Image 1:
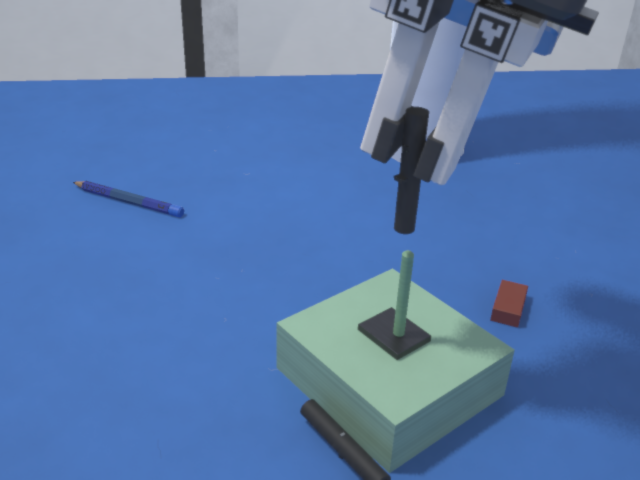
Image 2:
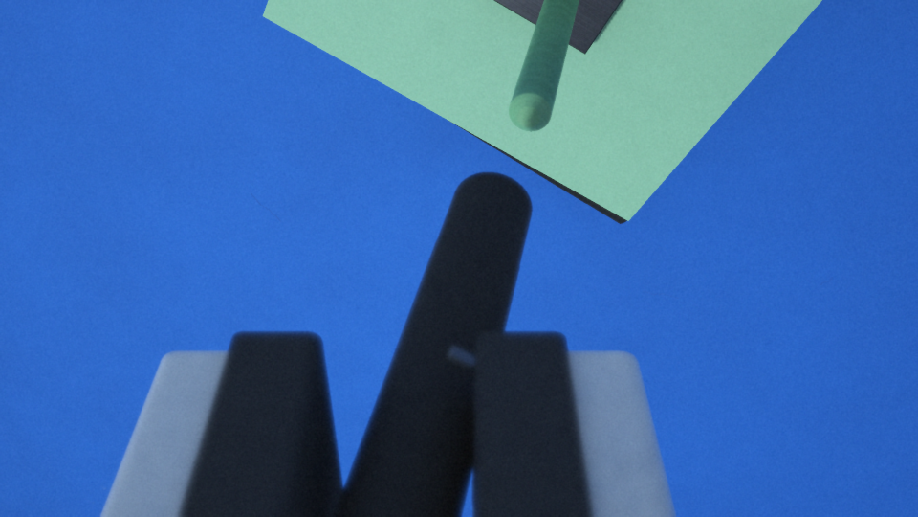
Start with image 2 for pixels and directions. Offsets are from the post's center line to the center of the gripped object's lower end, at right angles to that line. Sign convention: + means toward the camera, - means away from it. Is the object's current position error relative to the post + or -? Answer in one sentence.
The error is -.
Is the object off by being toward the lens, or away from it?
Away from the lens, 4.6 mm.
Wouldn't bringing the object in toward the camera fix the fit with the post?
Yes
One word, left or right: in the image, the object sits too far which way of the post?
left
